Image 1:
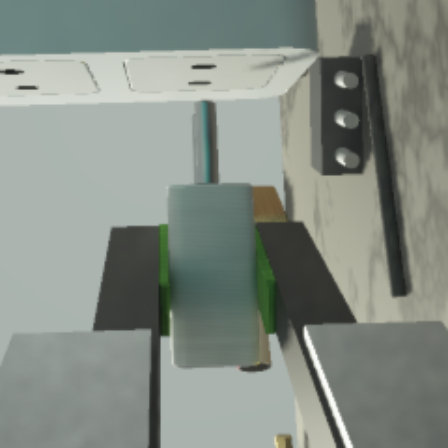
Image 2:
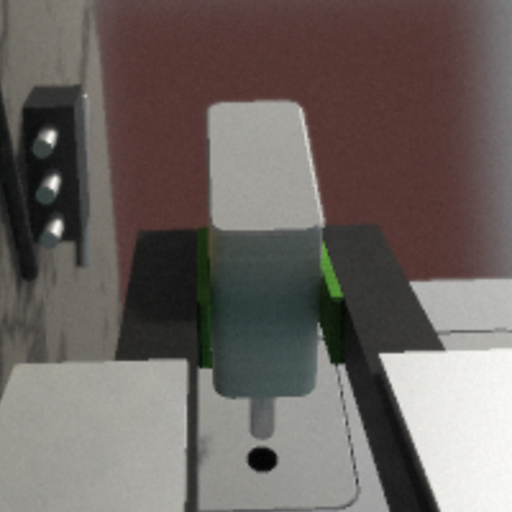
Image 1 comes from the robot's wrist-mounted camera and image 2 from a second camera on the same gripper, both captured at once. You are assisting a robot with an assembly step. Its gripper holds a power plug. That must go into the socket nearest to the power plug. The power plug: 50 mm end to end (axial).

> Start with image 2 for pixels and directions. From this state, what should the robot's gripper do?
It's lined up and straight, so slide it straight in.
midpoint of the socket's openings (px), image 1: (201, 75)
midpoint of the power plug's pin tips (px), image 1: (203, 107)
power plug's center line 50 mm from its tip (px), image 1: (211, 350)
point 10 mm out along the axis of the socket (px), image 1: (203, 121)
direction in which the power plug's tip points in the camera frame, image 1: [-0.03, -0.99, 0.16]
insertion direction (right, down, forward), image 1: [-0.03, -0.99, 0.16]
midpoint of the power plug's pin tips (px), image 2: (258, 388)
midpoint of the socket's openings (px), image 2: (258, 416)
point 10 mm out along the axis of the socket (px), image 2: (259, 377)
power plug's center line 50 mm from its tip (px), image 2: (259, 160)
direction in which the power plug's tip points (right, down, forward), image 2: [0.02, 0.88, 0.48]
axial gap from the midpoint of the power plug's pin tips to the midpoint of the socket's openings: 7.1 mm
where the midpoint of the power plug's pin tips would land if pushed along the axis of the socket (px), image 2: (258, 416)
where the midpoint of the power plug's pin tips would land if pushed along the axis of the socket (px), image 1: (201, 75)
